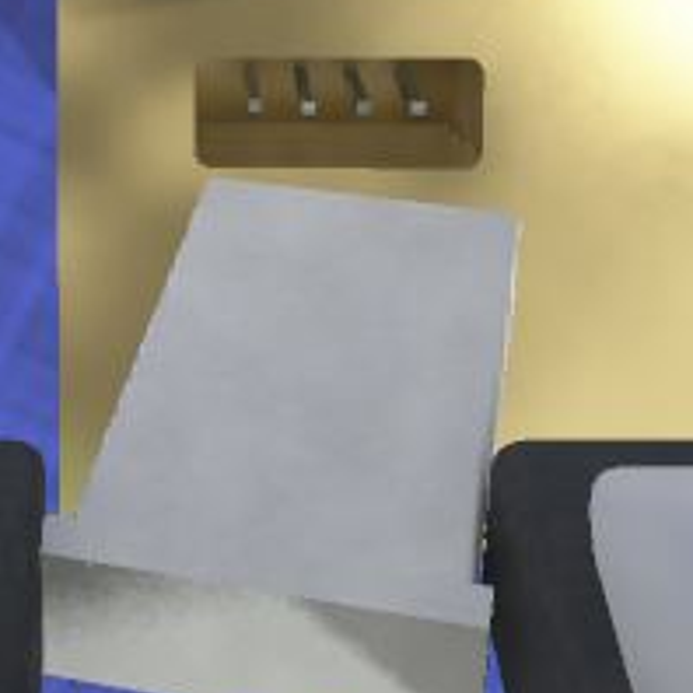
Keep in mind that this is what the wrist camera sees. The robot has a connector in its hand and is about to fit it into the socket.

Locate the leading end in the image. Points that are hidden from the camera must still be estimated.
[359, 240]

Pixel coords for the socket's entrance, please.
[338, 113]

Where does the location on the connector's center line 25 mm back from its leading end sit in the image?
[261, 620]

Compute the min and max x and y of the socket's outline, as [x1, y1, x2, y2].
[194, 56, 484, 169]

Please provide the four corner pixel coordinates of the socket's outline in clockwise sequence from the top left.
[194, 56], [484, 58], [481, 169], [194, 167]

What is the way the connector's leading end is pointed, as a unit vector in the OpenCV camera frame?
[0.24, -0.42, 0.87]

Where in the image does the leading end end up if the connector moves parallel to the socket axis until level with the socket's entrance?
[338, 172]

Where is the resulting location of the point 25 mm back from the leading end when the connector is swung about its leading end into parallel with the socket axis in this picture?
[422, 447]

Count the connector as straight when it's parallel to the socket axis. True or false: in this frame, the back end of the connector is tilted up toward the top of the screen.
False

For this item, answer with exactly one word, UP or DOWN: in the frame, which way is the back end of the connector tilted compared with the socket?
DOWN

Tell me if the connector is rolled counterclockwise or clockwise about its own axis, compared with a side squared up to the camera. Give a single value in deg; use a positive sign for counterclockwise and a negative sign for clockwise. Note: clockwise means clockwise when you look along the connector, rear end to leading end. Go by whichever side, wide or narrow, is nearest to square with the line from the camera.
10

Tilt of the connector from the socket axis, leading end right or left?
Right

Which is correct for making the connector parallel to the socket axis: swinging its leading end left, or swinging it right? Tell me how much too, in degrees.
Left, 13°

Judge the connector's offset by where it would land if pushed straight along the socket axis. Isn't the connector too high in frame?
No

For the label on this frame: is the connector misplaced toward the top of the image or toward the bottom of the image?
Bottom

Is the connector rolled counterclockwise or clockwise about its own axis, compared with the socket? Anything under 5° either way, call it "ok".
ok
